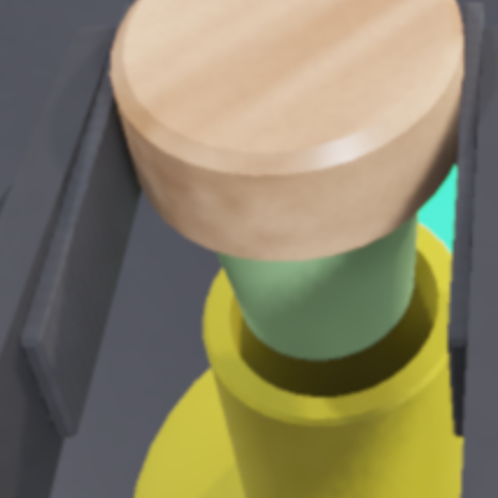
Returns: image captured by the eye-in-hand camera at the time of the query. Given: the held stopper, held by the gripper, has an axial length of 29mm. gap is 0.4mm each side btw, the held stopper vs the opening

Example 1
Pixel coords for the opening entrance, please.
[334, 304]
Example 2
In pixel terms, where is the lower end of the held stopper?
[327, 283]
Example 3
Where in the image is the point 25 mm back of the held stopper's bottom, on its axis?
[293, 68]
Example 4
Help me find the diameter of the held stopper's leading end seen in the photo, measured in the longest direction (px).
175 px
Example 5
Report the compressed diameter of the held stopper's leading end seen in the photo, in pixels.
141 px
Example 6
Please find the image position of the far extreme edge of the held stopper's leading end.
[316, 216]
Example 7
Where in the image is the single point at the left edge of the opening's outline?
[229, 325]
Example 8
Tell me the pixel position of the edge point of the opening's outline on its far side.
[322, 222]
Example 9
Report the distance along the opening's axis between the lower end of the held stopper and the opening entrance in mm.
5.9 mm
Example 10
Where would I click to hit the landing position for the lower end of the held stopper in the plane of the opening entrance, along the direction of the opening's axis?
[333, 326]
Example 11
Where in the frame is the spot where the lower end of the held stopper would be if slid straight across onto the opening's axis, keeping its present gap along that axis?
[328, 261]
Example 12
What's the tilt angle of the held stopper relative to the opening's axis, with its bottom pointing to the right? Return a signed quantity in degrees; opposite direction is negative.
0.0
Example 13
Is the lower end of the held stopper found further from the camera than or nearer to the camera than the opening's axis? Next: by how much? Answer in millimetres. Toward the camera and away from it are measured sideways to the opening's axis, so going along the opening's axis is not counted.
Nearer, 2.2 mm
